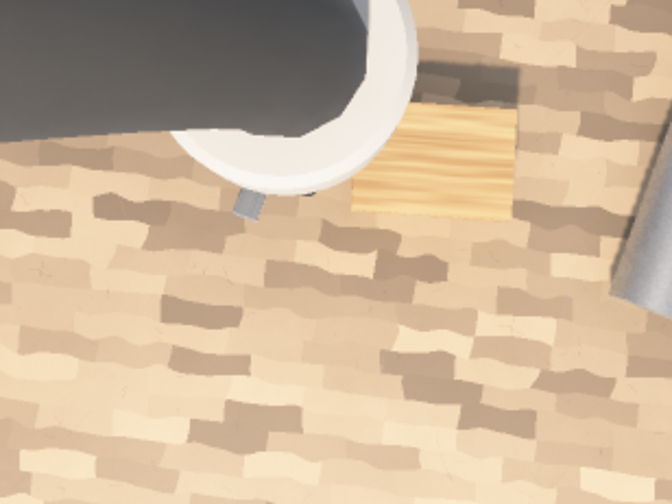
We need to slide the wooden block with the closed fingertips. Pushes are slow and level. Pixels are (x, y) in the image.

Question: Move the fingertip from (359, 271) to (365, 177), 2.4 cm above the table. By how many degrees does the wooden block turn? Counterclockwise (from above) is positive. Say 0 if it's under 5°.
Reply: -29
